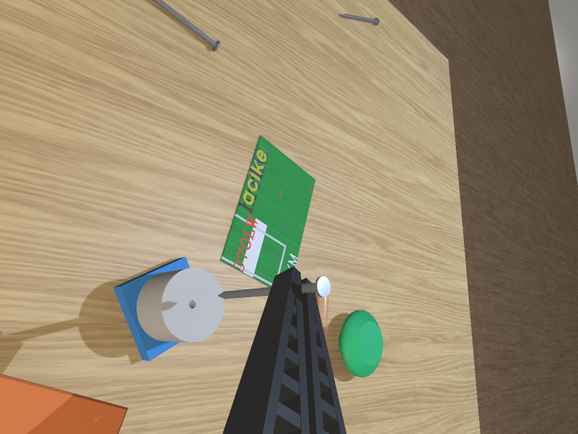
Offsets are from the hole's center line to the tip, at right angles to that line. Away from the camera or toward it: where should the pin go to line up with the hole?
Toward it

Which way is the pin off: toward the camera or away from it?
Away from the camera, 3.2 mm.

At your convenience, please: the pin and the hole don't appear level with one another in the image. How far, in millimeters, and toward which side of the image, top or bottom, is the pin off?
Toward the top, 2.7 mm
